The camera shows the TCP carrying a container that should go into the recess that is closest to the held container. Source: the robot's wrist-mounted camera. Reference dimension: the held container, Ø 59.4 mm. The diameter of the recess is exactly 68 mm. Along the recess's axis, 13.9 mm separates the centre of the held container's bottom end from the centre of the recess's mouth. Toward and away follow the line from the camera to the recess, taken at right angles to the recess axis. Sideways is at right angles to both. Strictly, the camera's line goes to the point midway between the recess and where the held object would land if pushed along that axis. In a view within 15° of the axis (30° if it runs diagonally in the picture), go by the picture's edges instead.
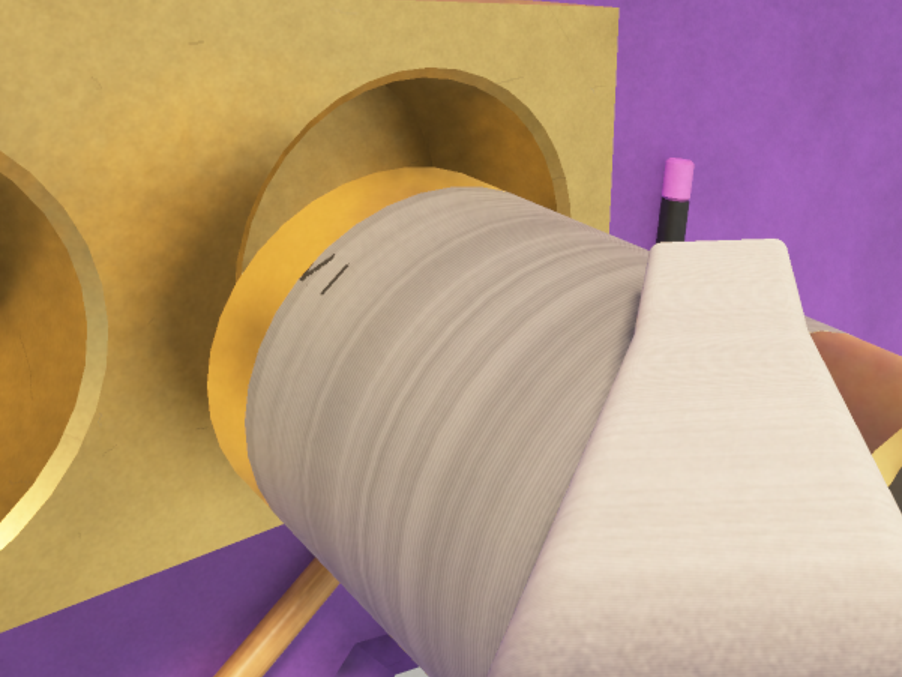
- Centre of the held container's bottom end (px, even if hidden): (391, 339)
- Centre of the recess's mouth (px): (427, 262)
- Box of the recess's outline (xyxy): [248, 79, 563, 441]
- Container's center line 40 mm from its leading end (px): (536, 435)
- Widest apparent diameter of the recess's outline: 377 px
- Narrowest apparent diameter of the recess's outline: 298 px
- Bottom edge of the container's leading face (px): (309, 496)
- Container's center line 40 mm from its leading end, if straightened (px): (557, 412)
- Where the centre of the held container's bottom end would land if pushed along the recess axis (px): (345, 318)

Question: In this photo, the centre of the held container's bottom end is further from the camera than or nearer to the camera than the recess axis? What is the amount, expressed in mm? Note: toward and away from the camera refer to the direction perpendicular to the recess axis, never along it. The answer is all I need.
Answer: Nearer, 11.2 mm

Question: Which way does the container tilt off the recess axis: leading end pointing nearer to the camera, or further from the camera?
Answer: Further

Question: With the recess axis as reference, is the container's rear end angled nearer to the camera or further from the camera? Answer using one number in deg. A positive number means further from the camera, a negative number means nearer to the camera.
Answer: -3

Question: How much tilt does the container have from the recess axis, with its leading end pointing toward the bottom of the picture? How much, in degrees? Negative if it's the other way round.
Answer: -6

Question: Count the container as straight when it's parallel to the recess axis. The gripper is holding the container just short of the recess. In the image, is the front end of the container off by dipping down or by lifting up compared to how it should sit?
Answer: up
